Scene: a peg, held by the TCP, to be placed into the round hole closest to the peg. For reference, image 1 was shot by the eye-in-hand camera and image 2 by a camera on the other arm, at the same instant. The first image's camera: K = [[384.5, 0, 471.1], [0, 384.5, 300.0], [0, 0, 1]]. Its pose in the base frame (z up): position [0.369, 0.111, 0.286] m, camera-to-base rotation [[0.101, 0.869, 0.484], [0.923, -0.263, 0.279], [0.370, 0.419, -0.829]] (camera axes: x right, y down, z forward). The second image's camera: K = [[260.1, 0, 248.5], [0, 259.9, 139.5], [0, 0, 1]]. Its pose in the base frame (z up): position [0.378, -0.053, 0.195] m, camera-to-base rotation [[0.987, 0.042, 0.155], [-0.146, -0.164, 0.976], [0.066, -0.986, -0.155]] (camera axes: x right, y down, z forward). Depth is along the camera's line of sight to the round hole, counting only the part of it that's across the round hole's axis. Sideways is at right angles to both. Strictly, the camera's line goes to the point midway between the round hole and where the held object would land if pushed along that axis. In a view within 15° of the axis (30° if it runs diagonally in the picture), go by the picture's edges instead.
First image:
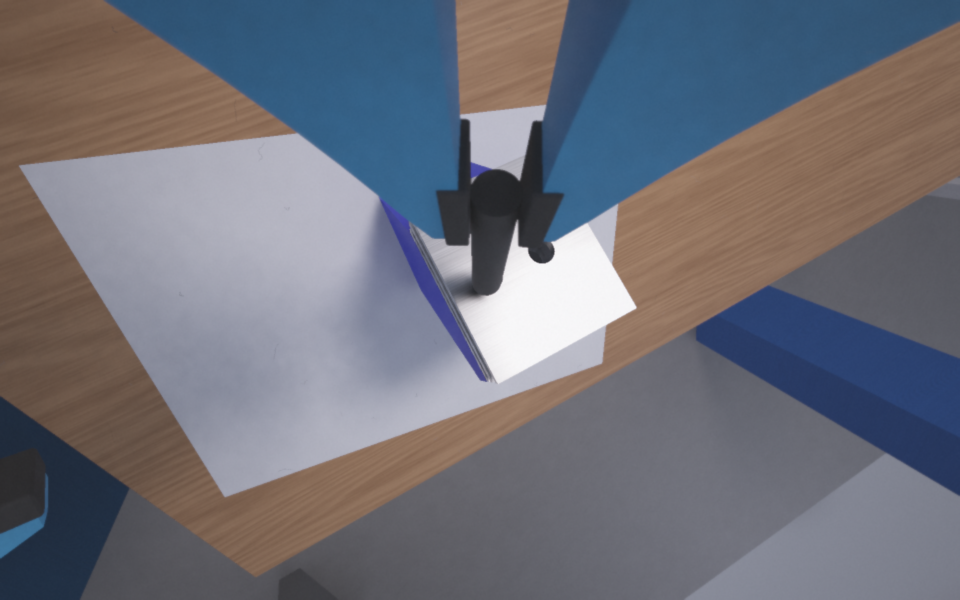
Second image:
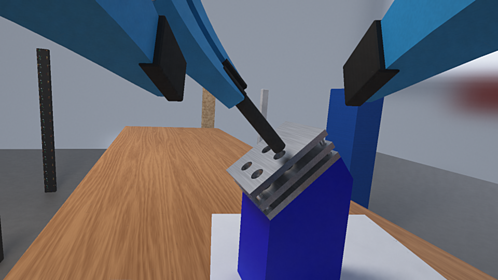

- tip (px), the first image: (486, 281)
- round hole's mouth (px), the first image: (489, 276)
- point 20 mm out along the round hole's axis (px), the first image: (496, 263)
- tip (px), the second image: (279, 148)
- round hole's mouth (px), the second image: (279, 154)
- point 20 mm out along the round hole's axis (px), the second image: (267, 137)
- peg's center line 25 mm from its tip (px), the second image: (263, 127)
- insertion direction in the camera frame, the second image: [0.54, 0.77, 0.35]
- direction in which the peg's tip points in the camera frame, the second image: [0.59, 0.69, 0.42]
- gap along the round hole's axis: 7 mm
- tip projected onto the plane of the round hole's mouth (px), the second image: (283, 154)
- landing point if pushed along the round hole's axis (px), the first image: (484, 285)
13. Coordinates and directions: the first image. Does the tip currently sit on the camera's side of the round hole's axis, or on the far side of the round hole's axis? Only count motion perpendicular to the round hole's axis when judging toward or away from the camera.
camera's side
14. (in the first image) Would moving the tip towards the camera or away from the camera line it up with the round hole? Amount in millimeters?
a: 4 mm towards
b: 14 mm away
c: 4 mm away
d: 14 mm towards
c
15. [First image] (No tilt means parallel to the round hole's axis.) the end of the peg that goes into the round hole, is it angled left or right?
right
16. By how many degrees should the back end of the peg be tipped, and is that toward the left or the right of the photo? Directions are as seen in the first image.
7°, toward the right.
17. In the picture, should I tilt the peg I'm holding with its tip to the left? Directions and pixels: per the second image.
Yes
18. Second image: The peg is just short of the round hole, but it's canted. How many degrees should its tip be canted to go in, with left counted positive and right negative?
+5°
